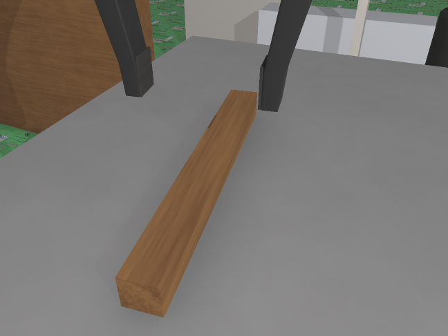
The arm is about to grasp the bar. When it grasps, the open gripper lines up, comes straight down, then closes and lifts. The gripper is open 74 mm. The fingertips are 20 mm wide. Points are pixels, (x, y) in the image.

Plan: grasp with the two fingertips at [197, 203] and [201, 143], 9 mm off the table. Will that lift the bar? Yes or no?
No
